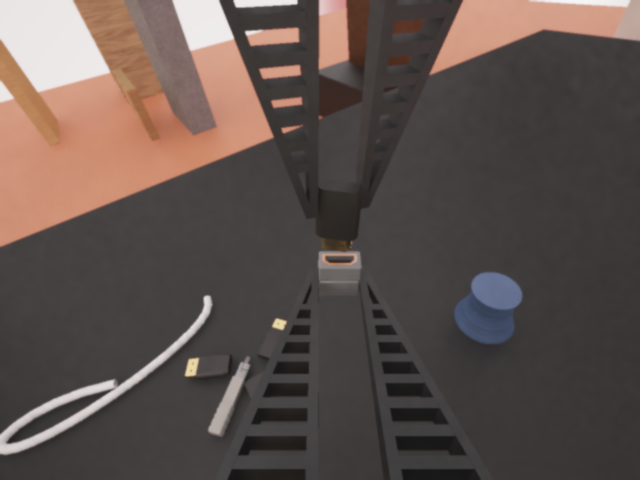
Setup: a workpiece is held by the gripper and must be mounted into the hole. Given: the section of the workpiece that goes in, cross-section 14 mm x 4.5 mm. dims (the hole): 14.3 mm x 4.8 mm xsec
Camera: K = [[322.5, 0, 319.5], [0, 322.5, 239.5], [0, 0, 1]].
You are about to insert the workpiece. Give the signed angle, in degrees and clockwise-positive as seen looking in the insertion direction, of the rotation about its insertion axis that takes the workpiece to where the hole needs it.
-11°

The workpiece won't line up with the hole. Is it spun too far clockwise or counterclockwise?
It's spun 11° too far clockwise.

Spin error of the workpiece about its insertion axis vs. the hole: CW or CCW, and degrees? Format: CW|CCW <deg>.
CW 11

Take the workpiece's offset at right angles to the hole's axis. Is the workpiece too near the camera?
No

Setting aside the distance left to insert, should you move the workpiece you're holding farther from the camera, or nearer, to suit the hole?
Nearer

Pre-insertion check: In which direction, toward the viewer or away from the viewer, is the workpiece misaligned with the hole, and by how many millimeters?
Away from the viewer, 2 mm

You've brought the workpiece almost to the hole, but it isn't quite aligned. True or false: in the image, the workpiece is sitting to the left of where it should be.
True

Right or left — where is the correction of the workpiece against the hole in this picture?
Right
